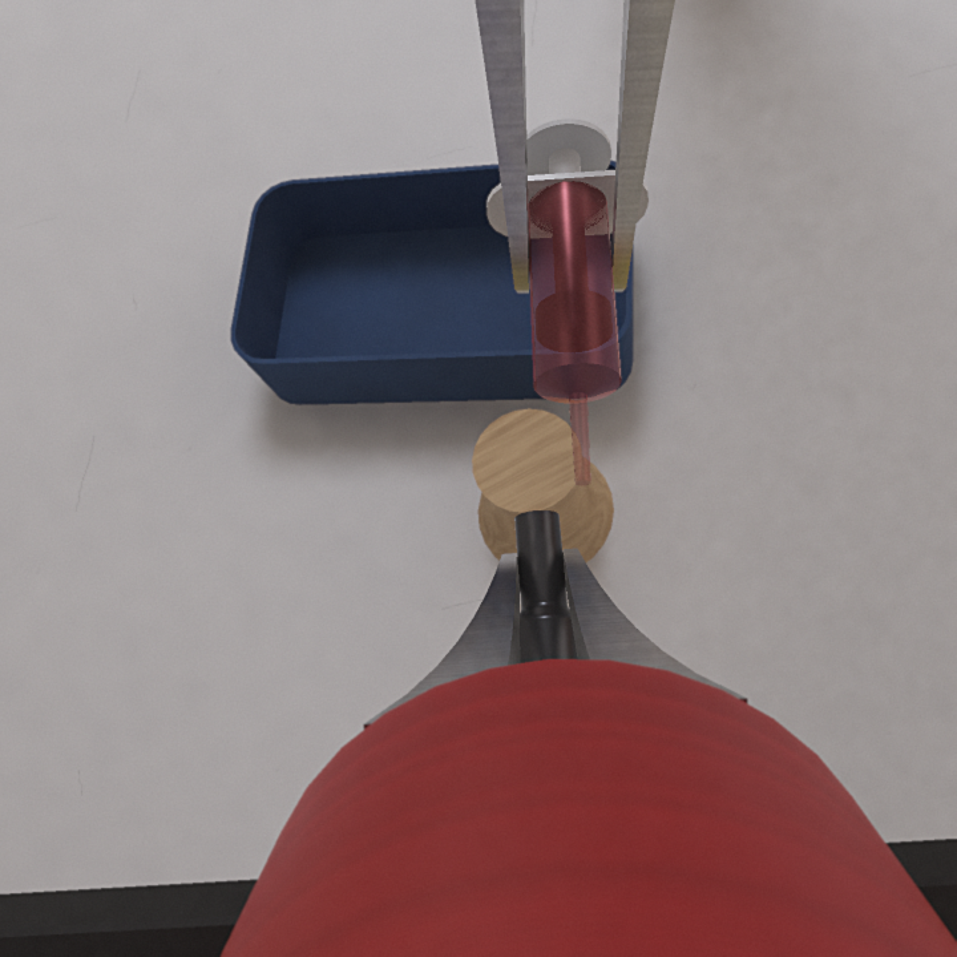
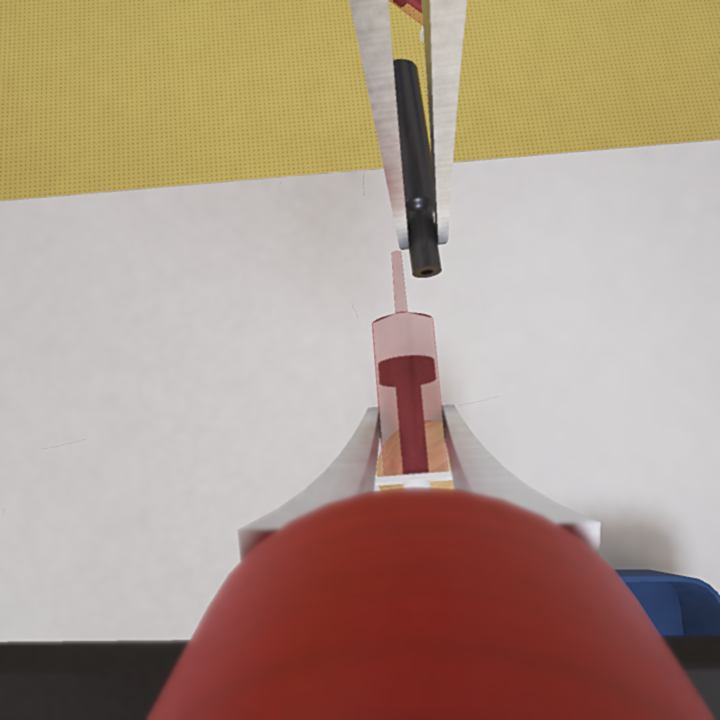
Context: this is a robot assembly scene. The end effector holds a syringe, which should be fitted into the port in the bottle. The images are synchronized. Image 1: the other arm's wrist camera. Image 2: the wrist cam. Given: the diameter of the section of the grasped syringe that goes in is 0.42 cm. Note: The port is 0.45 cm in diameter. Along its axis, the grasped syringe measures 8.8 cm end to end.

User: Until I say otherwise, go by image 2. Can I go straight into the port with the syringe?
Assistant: Not yet. Tilt the syringe's rear end 2° right, pivoting on its leading end. Move the syringe 9.3 mm right and 21.3 mm away from the camera. Then slide it straight in.
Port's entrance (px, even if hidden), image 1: [536, 517]
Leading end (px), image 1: [583, 483]
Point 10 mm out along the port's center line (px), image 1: [533, 477]
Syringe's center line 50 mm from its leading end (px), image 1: [571, 283]
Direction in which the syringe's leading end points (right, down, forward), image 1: [0.02, 0.94, -0.34]
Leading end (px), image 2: [396, 252]
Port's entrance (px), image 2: [427, 272]
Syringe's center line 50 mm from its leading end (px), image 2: [409, 405]
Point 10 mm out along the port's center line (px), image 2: [430, 298]
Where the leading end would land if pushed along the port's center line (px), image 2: [396, 252]
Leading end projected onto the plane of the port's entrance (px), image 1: [583, 484]

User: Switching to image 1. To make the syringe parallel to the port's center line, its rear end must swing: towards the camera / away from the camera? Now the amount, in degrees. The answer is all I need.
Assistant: 0°

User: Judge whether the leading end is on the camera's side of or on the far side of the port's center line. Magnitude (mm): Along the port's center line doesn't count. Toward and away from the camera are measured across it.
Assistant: Camera's side, 20.5 mm

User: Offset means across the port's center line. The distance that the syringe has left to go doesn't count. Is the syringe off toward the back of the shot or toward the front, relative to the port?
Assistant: Toward the front
